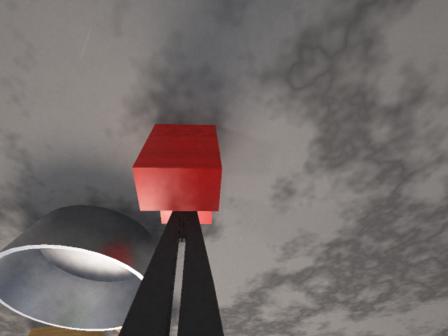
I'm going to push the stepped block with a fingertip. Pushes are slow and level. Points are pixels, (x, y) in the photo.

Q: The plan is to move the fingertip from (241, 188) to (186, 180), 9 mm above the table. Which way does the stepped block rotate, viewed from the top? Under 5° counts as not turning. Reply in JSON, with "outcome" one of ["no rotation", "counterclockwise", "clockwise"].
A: {"outcome": "clockwise"}
